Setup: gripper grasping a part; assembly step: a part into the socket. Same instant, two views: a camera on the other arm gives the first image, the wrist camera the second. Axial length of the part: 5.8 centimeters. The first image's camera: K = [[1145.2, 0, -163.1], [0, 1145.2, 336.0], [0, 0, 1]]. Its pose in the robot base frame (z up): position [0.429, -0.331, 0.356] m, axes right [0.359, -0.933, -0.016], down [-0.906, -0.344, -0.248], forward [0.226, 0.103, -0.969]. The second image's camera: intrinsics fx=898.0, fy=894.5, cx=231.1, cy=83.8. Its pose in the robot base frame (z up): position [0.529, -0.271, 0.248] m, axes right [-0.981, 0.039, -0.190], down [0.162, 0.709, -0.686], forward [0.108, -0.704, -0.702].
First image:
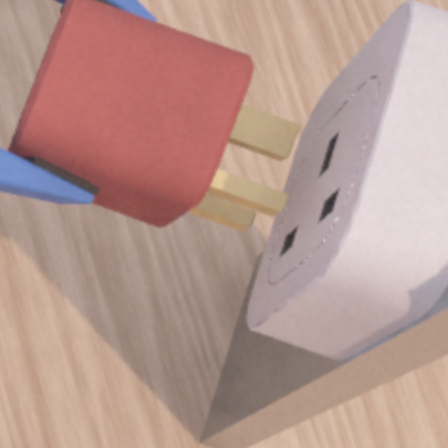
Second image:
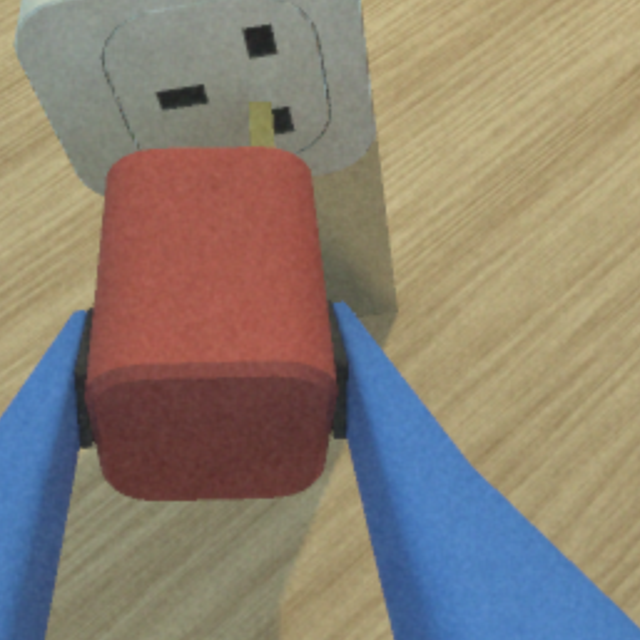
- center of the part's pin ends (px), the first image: (280, 175)
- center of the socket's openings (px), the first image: (319, 184)
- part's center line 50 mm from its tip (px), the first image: (67, 97)
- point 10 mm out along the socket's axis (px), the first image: (274, 169)
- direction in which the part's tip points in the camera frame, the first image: [0.93, 0.36, -0.07]
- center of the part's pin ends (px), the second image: (209, 152)
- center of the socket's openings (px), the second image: (220, 91)
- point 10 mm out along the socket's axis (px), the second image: (222, 130)
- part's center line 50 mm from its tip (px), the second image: (212, 393)
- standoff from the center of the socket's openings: 6 mm
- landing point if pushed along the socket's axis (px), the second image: (208, 129)
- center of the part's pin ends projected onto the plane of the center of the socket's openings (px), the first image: (307, 184)
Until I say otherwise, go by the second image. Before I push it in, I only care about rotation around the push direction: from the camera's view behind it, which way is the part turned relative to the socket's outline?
Clockwise
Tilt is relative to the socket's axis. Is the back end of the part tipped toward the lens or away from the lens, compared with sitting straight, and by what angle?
Toward the lens, 2°
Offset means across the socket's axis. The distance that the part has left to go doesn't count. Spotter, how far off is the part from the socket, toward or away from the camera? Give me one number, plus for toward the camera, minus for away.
-11 mm
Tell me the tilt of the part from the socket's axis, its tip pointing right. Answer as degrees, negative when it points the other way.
1
